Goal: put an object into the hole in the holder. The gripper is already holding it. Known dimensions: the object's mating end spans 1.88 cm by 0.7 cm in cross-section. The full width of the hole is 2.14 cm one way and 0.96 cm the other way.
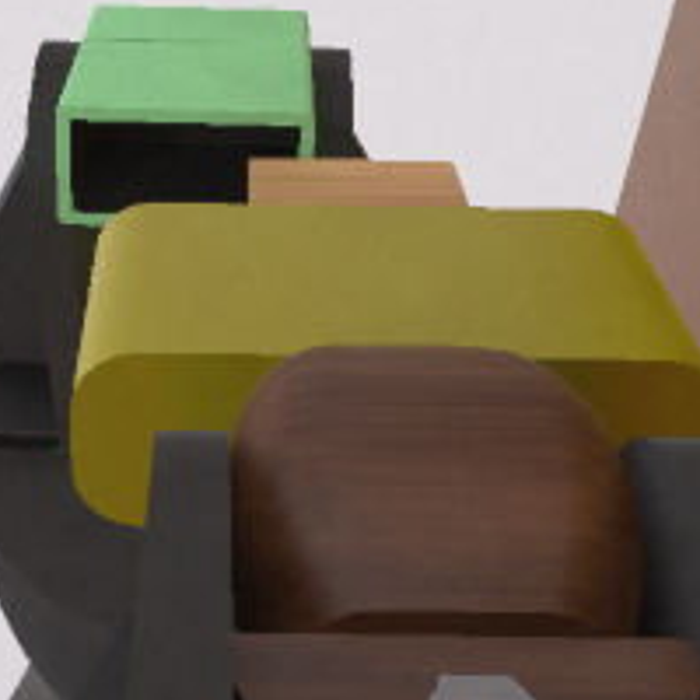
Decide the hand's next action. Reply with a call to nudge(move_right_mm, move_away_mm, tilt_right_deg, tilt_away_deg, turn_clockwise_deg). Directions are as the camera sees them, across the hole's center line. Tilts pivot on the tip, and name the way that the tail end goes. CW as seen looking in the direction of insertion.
nudge(-15.4, -1.7, -2, 0, 0)

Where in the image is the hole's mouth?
(184, 169)

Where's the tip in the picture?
(348, 192)

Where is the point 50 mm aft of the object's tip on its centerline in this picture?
(421, 571)

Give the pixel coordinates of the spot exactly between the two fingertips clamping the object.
(414, 517)

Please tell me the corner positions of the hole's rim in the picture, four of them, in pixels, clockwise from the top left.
(69, 119), (300, 126), (297, 219), (71, 212)

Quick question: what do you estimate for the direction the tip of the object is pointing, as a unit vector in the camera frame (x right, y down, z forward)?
[0.01, -0.33, 0.94]

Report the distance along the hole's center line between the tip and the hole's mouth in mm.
0.5 mm

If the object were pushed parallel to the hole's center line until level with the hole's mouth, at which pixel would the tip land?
(348, 189)
